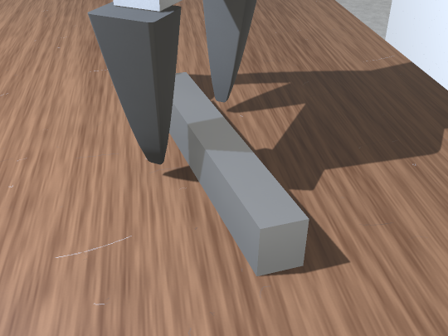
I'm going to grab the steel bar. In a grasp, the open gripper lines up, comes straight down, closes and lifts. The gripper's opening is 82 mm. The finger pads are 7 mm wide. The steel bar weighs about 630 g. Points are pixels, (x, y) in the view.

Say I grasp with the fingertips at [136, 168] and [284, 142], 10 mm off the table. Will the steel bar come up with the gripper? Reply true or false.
true
